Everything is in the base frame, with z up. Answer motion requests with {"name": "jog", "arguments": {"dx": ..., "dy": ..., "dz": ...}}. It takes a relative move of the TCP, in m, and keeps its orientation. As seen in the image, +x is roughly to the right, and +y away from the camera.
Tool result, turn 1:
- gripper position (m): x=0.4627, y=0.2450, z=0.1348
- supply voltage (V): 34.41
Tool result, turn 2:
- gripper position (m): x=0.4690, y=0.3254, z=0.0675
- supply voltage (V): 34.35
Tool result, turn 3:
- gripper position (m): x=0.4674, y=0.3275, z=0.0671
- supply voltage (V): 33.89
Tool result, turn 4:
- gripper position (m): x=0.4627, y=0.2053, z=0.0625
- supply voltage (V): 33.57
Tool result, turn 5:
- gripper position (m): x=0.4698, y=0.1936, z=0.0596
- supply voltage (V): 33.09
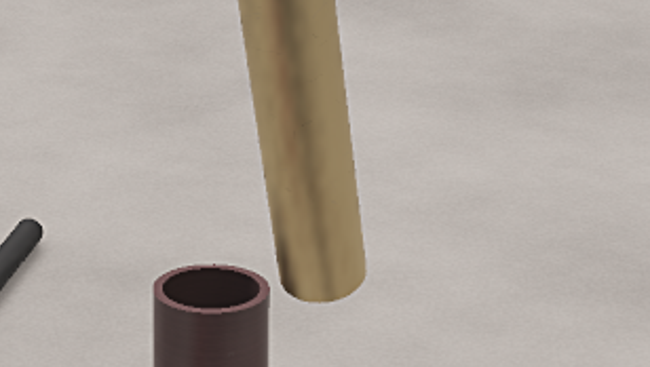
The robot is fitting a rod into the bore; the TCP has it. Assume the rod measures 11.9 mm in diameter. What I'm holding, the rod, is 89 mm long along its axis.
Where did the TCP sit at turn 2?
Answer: x=0.4690, y=0.3254, z=0.0675
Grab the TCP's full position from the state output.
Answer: x=0.4698, y=0.1936, z=0.0596
